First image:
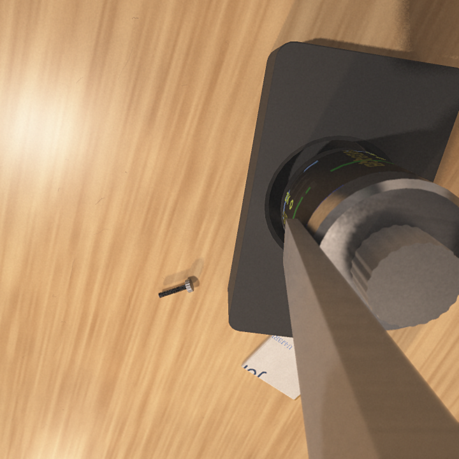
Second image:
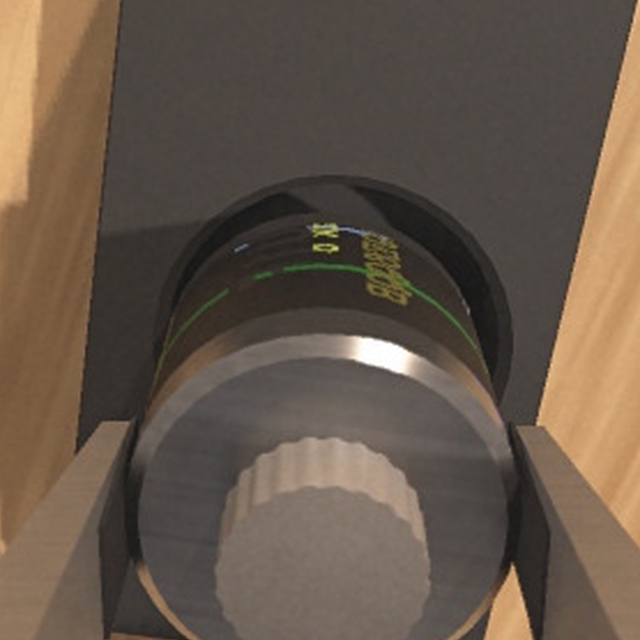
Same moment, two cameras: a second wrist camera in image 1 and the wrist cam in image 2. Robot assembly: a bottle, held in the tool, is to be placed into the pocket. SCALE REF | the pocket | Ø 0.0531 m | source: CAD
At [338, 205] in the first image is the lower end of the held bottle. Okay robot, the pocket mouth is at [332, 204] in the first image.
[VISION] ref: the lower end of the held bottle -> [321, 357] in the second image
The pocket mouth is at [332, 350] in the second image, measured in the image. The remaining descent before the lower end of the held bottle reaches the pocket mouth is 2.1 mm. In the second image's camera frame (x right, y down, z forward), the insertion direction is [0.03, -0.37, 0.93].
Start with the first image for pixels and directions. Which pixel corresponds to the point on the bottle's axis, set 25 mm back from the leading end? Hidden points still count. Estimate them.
[358, 227]
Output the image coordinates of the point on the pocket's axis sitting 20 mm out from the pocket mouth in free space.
[347, 221]
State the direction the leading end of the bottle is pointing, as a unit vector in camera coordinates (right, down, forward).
[0.00, -0.36, 0.93]
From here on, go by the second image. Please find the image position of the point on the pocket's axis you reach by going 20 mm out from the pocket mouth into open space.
[333, 402]
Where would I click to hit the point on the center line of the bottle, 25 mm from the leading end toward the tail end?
[321, 425]
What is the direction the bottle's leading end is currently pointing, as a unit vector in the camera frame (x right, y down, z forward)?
[0.03, -0.37, 0.93]
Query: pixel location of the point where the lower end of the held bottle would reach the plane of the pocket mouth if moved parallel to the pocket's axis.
[321, 352]
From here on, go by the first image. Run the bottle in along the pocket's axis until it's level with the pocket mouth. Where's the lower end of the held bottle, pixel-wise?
[336, 203]
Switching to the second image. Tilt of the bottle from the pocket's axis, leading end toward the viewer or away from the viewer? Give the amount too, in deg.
0°
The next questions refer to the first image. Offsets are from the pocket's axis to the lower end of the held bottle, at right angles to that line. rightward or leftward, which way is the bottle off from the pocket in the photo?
rightward
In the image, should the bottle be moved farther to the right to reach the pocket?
No
